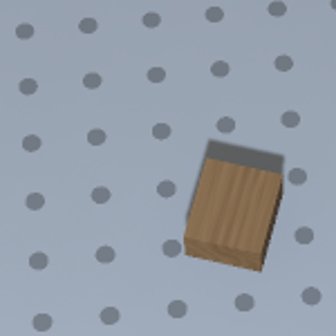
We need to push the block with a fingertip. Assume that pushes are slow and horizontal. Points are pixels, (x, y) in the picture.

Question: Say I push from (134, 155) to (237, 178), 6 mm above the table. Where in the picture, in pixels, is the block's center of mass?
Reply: (234, 215)

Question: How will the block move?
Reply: It slides, and turns clockwise by about 50° (seen from above).
